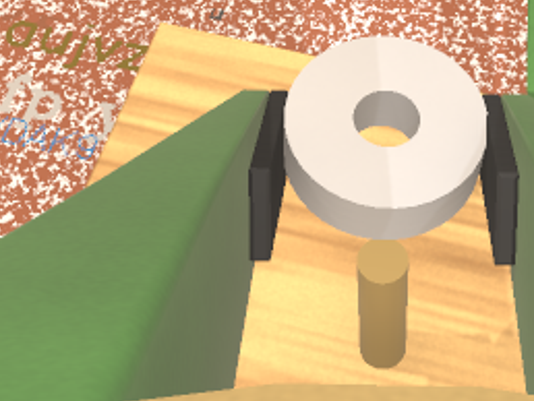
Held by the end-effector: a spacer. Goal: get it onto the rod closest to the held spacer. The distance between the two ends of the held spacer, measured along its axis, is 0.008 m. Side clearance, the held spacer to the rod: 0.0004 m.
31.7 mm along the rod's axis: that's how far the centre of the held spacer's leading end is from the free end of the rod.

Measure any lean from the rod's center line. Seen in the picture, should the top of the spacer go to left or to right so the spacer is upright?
left

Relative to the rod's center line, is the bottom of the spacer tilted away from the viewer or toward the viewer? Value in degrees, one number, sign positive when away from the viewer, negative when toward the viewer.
-0.2

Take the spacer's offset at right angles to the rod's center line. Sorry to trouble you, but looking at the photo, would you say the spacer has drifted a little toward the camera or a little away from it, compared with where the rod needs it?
toward

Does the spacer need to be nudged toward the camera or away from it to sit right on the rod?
Away from it

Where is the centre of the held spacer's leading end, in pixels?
(381, 153)

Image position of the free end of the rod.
(382, 260)

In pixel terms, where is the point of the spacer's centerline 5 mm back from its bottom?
(384, 131)

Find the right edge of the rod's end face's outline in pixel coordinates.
(408, 260)

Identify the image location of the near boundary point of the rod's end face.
(382, 283)

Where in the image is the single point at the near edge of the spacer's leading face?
(382, 241)

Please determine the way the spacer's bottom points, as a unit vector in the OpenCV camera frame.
[-0.07, 0.61, 0.79]

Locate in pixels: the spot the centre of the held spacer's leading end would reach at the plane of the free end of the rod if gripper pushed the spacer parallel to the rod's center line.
(382, 268)

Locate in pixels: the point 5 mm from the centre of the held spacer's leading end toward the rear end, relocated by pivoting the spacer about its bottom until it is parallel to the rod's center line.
(381, 131)

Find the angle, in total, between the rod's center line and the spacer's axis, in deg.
4.2
